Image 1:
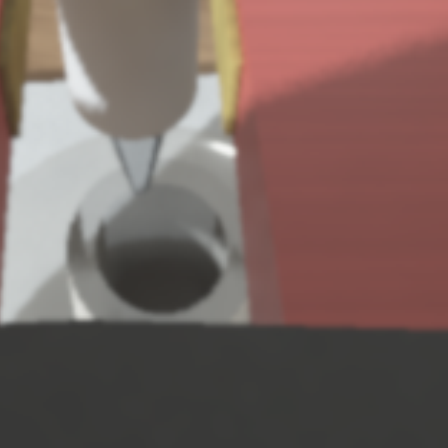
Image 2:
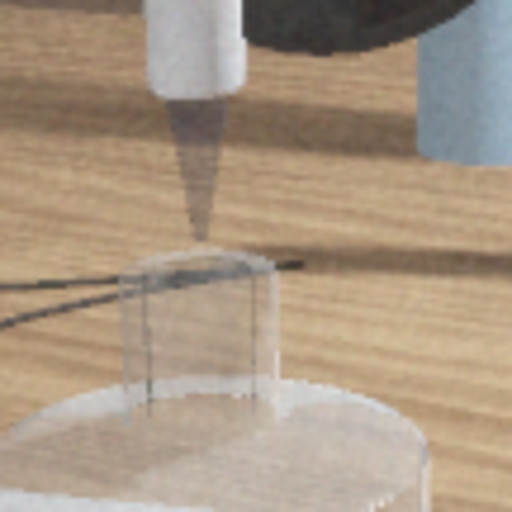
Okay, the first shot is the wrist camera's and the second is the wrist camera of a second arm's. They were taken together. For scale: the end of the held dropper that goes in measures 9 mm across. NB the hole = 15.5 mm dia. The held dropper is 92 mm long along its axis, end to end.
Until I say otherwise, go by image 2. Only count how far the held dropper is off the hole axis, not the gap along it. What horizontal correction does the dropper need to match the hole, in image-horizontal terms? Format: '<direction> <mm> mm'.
left 0.6 mm
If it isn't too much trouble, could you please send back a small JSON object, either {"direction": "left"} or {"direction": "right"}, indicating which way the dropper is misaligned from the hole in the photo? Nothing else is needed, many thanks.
{"direction": "right"}
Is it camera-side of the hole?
Yes.
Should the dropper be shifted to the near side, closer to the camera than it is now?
No
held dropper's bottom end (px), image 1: (140, 187)
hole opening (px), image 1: (161, 245)
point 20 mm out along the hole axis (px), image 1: (158, 157)
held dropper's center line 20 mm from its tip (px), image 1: (134, 92)
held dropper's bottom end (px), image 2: (200, 240)
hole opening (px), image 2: (197, 272)
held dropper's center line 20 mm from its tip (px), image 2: (196, 98)
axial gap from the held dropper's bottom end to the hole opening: 6.0 mm
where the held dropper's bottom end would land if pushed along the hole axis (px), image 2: (202, 281)
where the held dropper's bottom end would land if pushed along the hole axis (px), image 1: (141, 212)
